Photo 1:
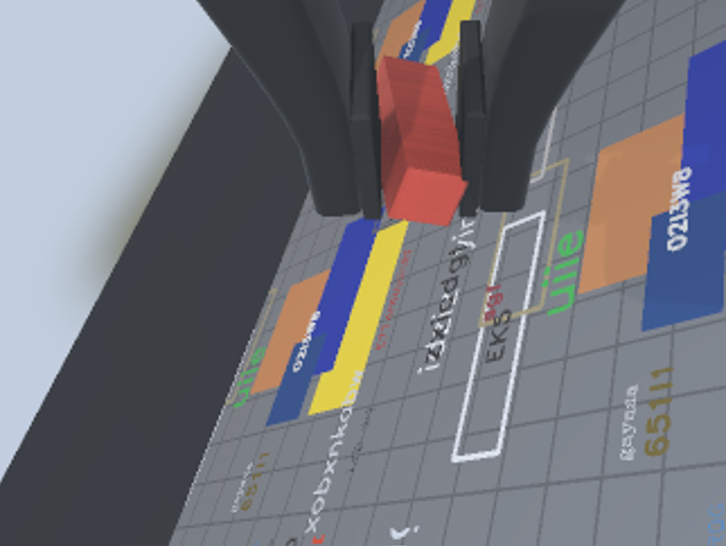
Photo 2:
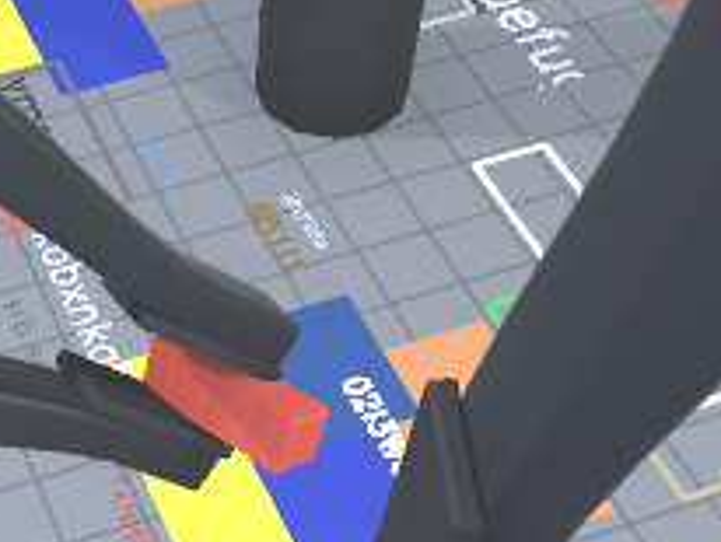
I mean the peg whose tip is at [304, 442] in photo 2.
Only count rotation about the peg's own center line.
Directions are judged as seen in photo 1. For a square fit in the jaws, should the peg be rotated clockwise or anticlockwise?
Anticlockwise
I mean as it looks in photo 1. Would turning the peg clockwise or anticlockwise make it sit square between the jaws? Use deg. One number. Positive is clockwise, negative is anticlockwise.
-19
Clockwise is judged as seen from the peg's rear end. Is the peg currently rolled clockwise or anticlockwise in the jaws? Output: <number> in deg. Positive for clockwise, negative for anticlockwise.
19
